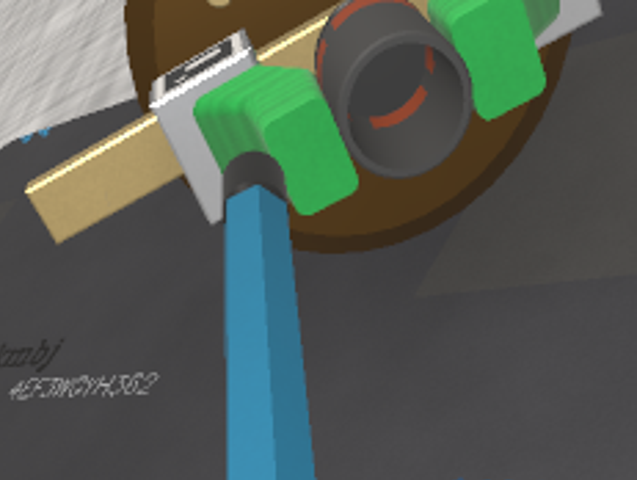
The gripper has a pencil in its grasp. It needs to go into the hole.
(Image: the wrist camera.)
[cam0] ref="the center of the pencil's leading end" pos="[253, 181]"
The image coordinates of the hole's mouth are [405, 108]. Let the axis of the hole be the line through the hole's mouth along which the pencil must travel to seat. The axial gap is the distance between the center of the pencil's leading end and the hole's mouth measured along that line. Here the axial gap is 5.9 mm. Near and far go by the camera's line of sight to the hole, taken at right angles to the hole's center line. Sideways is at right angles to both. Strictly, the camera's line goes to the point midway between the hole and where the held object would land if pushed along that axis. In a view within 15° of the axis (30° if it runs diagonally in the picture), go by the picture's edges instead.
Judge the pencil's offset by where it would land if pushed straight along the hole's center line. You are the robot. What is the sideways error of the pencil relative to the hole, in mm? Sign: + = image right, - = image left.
-20.4 mm
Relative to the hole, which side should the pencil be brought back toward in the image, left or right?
Right
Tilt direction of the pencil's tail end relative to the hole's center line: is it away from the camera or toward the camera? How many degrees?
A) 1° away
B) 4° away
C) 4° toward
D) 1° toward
B
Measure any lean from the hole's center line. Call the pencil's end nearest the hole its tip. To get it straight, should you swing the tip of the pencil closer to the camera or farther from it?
farther
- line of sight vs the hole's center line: 16°
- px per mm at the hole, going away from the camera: 8.3
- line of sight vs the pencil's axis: 21°
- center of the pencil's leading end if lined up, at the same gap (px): [413, 120]
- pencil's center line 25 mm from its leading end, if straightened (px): [265, 249]
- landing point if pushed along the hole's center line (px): [250, 167]
